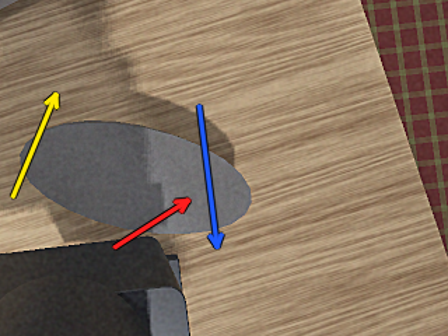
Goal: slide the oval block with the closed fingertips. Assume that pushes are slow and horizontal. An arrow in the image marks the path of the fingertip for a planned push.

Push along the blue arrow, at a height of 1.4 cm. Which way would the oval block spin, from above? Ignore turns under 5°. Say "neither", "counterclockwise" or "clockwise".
clockwise
